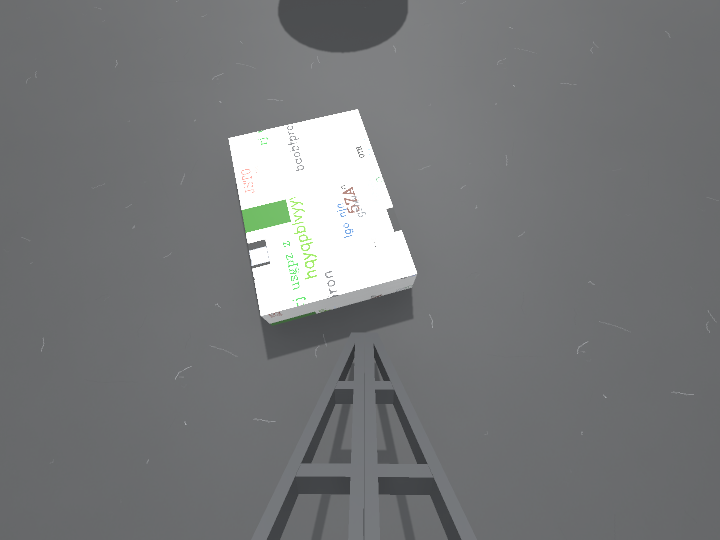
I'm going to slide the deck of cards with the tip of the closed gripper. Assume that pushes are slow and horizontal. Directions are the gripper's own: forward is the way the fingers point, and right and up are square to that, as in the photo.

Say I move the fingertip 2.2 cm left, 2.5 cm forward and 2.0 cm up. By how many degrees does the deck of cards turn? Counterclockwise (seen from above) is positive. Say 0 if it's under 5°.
-12
